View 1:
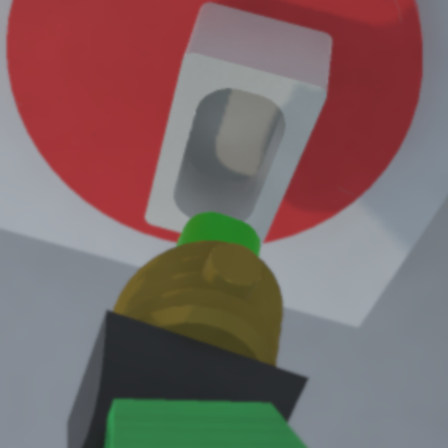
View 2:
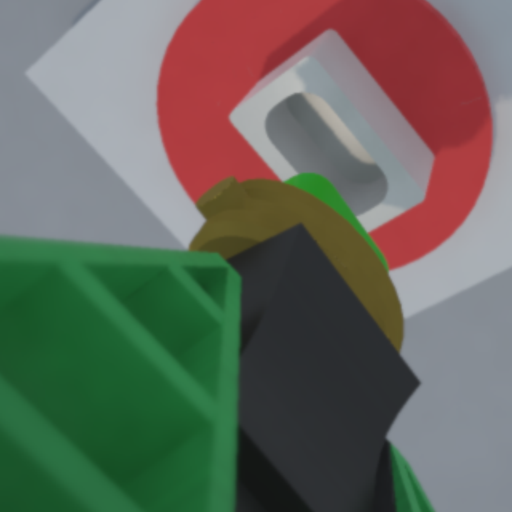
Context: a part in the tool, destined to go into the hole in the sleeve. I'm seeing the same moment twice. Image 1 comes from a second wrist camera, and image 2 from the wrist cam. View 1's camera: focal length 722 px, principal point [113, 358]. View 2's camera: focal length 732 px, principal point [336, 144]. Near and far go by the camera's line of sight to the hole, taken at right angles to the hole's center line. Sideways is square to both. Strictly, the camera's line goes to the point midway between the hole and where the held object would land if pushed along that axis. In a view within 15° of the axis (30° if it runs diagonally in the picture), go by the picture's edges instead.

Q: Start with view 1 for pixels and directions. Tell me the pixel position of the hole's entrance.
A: [225, 163]

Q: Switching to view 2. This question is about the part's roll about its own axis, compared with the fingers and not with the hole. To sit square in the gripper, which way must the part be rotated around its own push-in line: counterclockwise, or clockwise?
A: It must be rotated counterclockwise, by 4.7 degrees.

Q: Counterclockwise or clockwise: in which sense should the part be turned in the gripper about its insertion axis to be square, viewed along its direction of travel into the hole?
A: Counterclockwise

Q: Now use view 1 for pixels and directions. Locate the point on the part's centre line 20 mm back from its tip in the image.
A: [180, 378]

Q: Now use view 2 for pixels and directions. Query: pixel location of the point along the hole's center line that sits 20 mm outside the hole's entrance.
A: [293, 218]

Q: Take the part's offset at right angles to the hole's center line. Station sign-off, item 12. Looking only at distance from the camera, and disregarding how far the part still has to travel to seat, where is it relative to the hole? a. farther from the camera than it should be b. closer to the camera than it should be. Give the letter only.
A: a

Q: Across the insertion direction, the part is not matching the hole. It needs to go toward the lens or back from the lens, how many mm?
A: Toward the lens, 2.0 mm.

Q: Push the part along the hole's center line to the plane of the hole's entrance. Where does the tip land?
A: [353, 181]

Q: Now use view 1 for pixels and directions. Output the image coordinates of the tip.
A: [205, 269]

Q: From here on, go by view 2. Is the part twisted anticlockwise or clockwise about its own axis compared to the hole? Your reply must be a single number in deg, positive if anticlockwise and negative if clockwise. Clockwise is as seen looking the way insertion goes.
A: -4.7

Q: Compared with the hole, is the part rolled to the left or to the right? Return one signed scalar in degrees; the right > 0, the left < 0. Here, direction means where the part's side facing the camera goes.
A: 4.7

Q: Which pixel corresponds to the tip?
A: [331, 232]

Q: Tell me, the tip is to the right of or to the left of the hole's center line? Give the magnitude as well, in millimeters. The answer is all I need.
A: Right, 6.0 mm

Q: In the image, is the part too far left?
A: No

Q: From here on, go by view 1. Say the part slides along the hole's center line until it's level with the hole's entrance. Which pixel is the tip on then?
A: [221, 197]

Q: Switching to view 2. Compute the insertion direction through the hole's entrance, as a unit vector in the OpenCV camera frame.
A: [0.23, -0.44, 0.87]

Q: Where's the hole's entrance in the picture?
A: [326, 156]

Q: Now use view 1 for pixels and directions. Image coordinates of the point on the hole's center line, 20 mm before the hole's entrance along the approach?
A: [204, 254]
